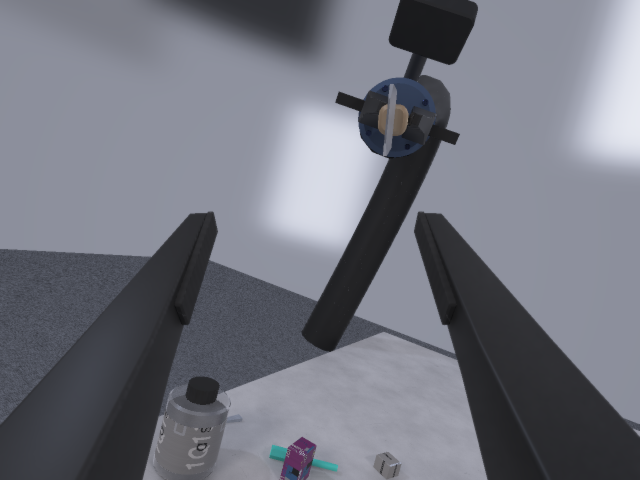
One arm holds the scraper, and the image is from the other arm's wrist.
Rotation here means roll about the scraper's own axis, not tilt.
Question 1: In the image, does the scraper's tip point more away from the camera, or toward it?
toward
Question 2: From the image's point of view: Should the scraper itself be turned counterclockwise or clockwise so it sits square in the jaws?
clockwise
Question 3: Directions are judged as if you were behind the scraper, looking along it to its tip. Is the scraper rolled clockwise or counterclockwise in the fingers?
clockwise
